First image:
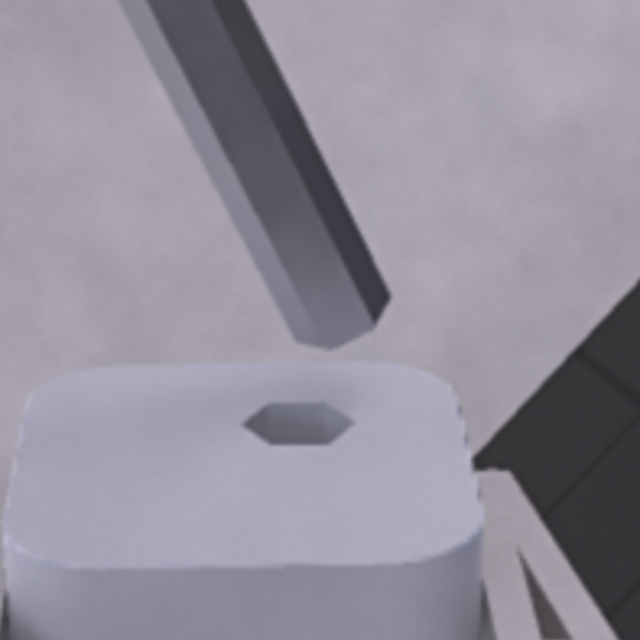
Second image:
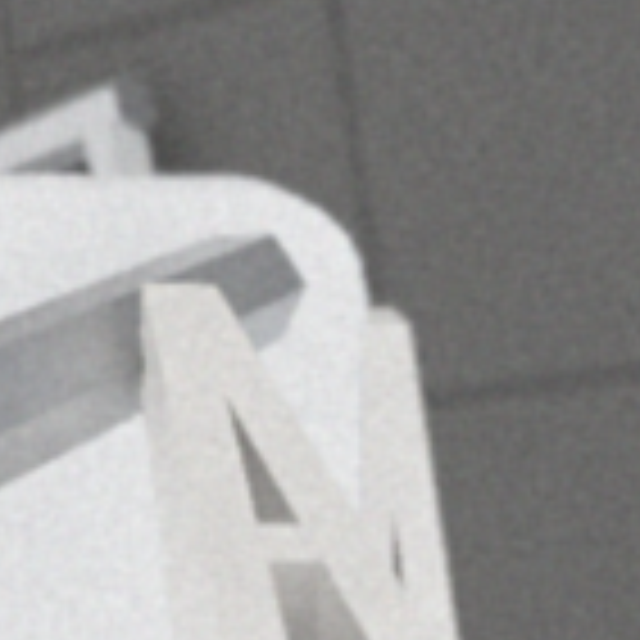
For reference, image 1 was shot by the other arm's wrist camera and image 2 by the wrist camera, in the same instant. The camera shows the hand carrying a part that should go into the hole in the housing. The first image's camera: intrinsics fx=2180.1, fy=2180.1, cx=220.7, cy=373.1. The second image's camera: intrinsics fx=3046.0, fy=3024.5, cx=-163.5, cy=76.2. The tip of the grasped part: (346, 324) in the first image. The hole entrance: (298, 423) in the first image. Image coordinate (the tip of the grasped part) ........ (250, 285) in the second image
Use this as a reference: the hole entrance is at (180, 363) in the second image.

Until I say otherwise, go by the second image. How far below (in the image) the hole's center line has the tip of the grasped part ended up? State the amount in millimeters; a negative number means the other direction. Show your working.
Tip at (250, 285), hole at (180, 363)
Gap along the axis ≈ 5.7 mm
Pushed straight in, it lands at (239, 277)
Its miss has a component of 85.6 px up in the image
Scale that way ≈ 14.36 px/mm
Offset = 85.6 / 14.36 = 6.0 mm
So: -6.0

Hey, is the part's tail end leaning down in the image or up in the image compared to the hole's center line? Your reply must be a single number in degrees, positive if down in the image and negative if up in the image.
3

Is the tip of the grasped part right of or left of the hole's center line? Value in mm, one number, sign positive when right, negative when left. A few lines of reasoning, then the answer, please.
Tip at (250, 285), hole at (180, 363)
Gap along the axis ≈ 5.7 mm
Pushed straight in, it lands at (239, 277)
Its miss has a component of 58.2 px right
Scale that way ≈ 14.5 px/mm
Offset = 58.2 / 14.5 = 4.0 mm
So: 4.0
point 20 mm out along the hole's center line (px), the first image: (296, 177)
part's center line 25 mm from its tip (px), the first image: (207, 50)
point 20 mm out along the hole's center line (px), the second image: (216, 402)
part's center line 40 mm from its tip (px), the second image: (37, 383)
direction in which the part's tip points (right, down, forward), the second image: [0.42, -0.07, 0.91]
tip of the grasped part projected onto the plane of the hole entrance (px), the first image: (346, 390)
